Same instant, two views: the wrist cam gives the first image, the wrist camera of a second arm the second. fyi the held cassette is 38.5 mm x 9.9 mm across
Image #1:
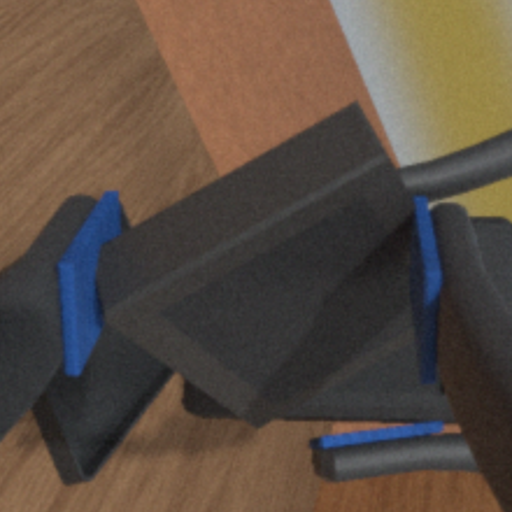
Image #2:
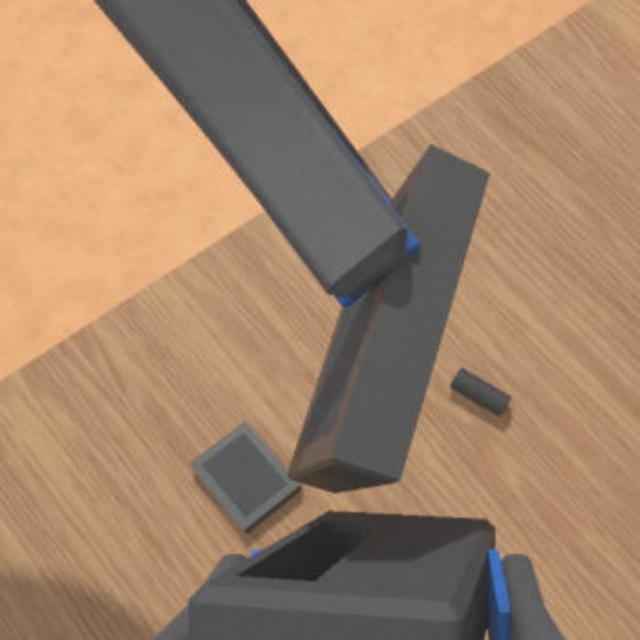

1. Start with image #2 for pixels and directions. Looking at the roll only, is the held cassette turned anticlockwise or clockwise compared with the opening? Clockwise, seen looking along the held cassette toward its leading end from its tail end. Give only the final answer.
Anticlockwise
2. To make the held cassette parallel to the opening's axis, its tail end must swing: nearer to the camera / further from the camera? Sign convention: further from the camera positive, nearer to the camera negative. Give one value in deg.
-15
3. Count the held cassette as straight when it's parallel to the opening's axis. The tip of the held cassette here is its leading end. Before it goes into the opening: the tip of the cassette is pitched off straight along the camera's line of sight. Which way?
Toward the lens
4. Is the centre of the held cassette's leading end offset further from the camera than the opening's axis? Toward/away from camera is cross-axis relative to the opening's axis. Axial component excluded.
Yes
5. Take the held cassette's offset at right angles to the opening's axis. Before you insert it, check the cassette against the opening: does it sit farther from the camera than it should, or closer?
Farther
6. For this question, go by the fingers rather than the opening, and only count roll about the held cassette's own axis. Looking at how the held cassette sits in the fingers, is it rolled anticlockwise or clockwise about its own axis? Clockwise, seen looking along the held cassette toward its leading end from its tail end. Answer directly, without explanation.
Anticlockwise
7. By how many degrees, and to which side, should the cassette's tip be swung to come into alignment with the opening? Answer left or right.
16 degrees, right
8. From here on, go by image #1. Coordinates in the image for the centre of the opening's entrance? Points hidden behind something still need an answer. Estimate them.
[366, 358]
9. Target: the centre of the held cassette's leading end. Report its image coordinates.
[354, 342]
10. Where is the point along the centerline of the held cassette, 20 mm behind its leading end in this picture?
[312, 295]
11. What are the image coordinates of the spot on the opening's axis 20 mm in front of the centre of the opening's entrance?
[370, 342]
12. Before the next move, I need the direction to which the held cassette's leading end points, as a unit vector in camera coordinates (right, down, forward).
[0.31, 0.58, 0.75]
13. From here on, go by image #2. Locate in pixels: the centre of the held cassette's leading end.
[334, 481]
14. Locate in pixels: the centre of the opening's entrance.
[321, 545]
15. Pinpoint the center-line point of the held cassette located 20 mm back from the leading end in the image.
[370, 364]
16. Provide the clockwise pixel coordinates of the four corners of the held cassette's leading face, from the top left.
[289, 479], [333, 464], [393, 483], [334, 493]
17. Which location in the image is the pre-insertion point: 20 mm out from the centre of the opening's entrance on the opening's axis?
[322, 416]
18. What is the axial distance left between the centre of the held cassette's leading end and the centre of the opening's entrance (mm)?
9.8
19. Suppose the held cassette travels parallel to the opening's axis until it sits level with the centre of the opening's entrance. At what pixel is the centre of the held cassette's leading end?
[333, 542]
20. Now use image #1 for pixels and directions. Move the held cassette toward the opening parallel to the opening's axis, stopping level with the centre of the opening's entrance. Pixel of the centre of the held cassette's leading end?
[353, 349]
